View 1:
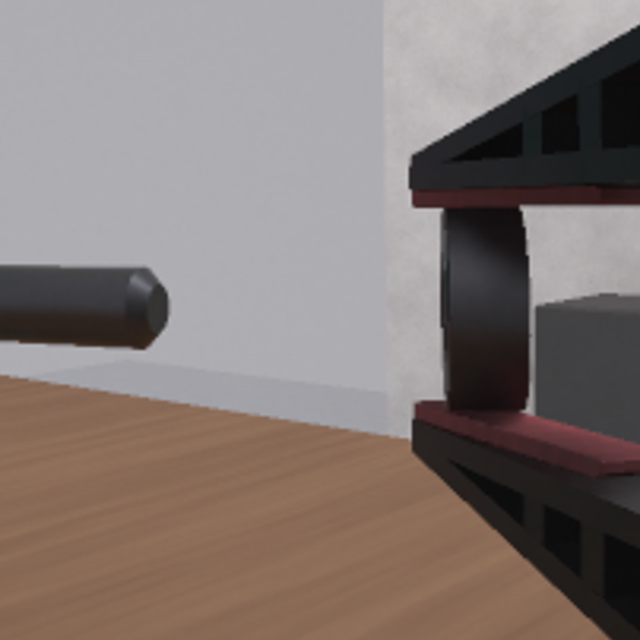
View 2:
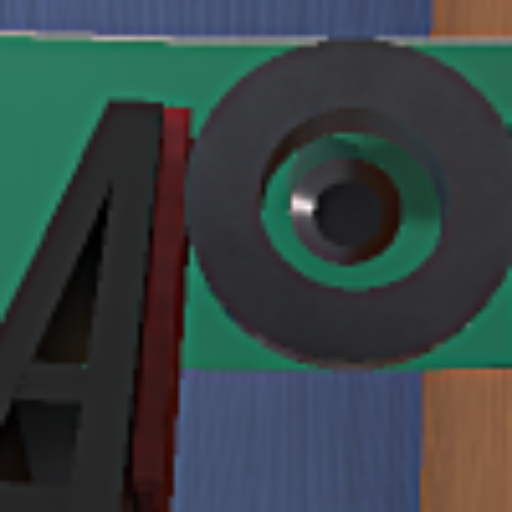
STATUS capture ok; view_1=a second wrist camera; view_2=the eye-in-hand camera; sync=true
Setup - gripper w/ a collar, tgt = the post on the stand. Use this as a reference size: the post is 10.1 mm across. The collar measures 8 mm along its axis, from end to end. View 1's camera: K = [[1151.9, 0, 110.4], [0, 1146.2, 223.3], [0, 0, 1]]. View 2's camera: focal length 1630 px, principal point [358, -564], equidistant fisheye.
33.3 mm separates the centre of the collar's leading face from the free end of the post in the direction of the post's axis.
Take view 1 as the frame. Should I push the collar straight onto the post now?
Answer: Not yet. Swing the collar's rear end 14° to the near side, pivoting on its leading end. Shift the collar 0.12 cm toward the bottom of the picture and 0.24 cm to the near side. Then guide it straight on.
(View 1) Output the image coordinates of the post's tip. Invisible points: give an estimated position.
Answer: [158, 308]
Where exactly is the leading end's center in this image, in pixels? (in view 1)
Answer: [443, 307]
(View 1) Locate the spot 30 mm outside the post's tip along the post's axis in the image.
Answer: [407, 317]
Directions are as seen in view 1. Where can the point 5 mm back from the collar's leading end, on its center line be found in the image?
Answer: [492, 307]
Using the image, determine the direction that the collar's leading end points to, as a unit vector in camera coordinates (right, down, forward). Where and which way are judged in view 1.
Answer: [-0.97, 0.02, 0.25]
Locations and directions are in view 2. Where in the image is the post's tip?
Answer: [347, 213]
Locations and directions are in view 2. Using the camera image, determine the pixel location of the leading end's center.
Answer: [351, 217]
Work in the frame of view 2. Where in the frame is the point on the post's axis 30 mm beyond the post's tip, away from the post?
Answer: [362, 247]
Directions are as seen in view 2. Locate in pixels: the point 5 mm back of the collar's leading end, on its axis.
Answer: [353, 205]
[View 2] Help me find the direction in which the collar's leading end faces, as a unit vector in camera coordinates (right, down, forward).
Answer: [-0.03, 0.60, 0.80]
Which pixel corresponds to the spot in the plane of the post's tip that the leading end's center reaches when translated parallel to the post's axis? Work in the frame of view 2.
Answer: [336, 186]
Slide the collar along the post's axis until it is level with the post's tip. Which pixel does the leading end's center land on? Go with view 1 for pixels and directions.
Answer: [167, 299]
